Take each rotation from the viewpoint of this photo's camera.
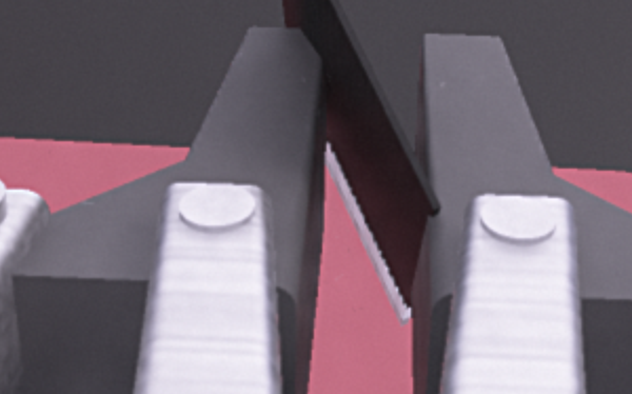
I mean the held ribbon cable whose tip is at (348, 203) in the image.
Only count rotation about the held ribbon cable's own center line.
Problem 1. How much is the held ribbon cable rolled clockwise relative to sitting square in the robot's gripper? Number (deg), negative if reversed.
-27.1
